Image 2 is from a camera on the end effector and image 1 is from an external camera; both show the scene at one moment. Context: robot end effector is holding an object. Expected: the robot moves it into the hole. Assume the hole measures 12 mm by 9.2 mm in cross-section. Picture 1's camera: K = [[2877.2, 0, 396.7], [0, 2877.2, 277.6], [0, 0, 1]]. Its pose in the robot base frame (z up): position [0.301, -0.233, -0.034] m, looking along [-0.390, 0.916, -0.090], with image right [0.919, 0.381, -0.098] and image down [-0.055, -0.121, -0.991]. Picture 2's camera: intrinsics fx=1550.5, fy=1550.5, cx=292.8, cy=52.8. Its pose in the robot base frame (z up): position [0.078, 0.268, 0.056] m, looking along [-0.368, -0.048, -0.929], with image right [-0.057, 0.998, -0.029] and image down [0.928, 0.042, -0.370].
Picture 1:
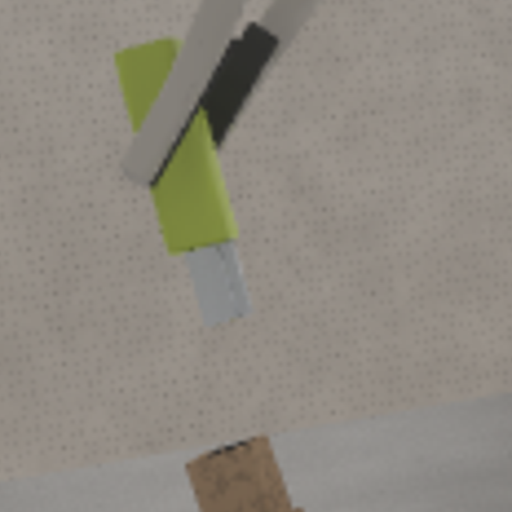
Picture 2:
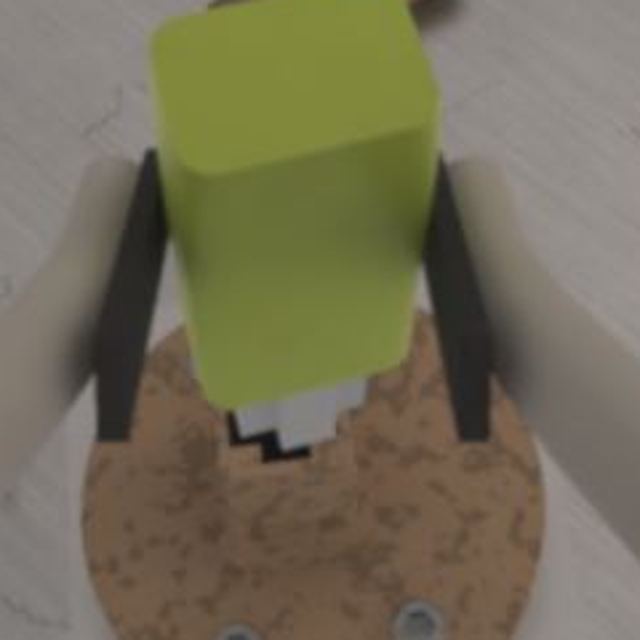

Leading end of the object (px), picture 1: (225, 321)
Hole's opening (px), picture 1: (226, 449)
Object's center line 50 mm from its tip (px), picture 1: (155, 72)
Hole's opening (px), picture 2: (281, 410)
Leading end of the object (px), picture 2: (293, 388)
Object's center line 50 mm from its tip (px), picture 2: (293, 112)
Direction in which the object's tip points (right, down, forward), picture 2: [0.00, 0.55, 0.84]
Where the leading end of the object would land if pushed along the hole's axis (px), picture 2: (305, 475)
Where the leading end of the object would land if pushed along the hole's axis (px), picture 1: (264, 436)

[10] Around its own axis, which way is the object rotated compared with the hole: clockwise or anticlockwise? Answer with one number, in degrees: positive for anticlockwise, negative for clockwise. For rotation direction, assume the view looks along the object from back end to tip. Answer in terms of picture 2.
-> 9

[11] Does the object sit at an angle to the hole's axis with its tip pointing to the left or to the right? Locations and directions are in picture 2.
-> Left

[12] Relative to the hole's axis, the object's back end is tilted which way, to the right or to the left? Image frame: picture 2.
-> Right

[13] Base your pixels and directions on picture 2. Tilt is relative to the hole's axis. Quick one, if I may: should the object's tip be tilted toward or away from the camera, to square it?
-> Toward

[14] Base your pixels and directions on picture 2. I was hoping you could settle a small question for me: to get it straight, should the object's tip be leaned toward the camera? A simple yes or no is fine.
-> Yes

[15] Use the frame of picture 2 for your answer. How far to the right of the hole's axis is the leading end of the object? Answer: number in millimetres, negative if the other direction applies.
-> 1.5

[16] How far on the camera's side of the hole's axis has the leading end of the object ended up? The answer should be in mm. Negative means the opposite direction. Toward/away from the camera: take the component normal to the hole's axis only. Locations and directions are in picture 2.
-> 7.6
